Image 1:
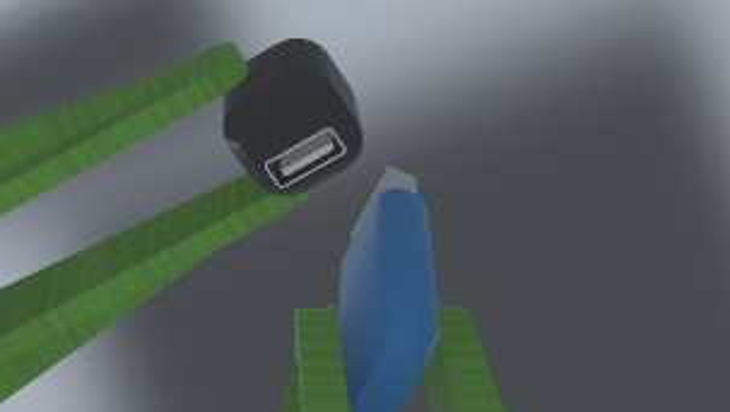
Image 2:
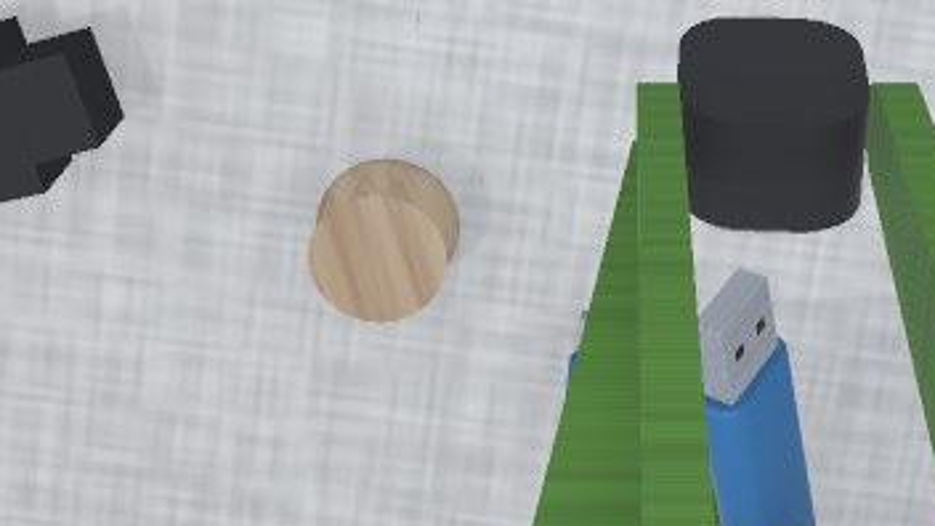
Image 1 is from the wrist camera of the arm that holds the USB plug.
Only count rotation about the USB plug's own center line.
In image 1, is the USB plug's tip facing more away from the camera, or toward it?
Away

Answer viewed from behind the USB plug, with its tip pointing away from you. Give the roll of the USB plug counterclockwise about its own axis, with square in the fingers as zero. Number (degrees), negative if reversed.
-25

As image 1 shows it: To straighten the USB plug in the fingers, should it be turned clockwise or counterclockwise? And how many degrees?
25 degrees counterclockwise
